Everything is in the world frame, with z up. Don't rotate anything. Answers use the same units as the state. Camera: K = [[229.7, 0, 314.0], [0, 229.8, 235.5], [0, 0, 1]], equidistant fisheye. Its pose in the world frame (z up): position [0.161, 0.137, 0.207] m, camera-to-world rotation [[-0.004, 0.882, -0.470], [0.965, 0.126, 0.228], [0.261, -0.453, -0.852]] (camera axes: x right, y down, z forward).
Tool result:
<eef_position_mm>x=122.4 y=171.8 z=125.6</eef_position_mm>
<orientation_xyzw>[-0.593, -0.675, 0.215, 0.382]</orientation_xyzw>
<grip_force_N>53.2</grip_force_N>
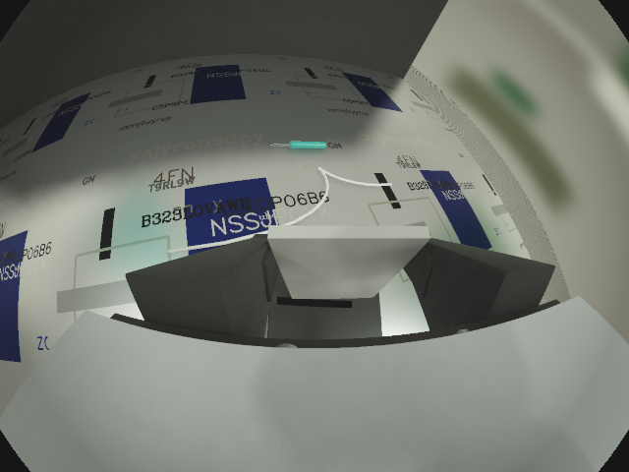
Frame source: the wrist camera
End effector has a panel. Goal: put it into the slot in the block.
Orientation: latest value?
[-0.593, -0.675, 0.215, 0.382]

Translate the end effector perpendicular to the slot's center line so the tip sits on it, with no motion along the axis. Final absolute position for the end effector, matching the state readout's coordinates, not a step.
x=125.8 y=163.4 z=125.6
